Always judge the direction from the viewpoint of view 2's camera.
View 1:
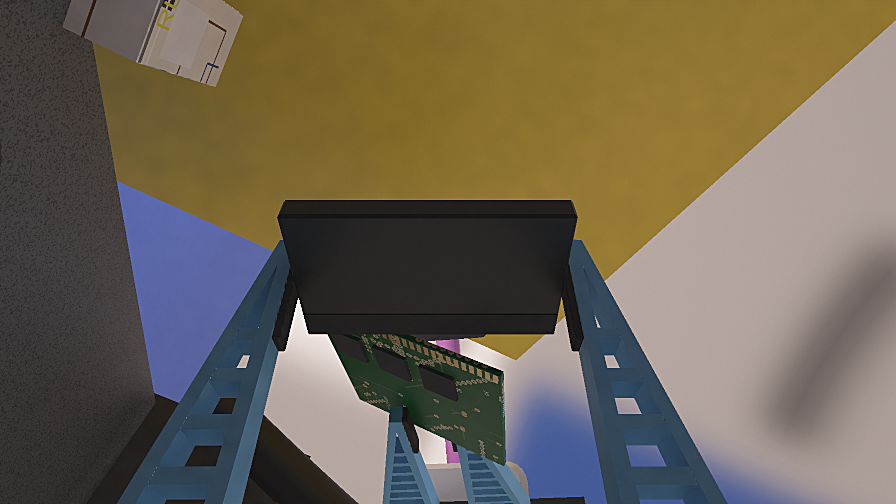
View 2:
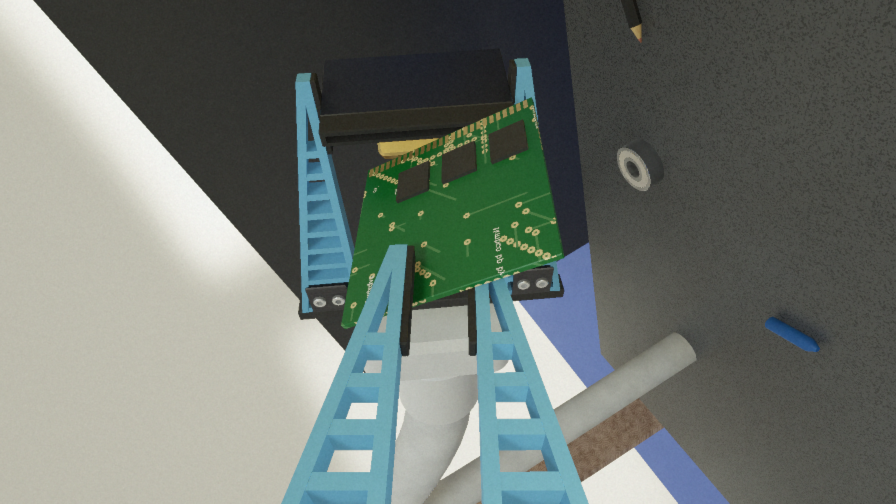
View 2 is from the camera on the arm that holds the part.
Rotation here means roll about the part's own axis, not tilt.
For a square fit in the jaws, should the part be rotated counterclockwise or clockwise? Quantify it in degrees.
27° clockwise
